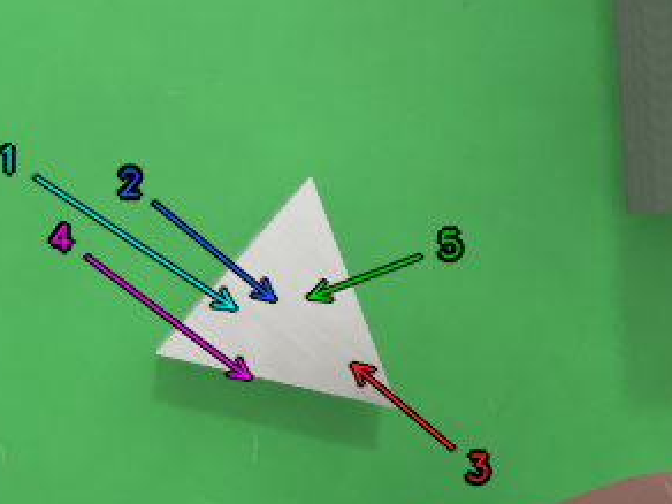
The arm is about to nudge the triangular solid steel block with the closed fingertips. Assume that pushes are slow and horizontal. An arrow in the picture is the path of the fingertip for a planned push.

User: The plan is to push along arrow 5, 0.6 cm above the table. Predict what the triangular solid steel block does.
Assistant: It slides along with almost no turn.
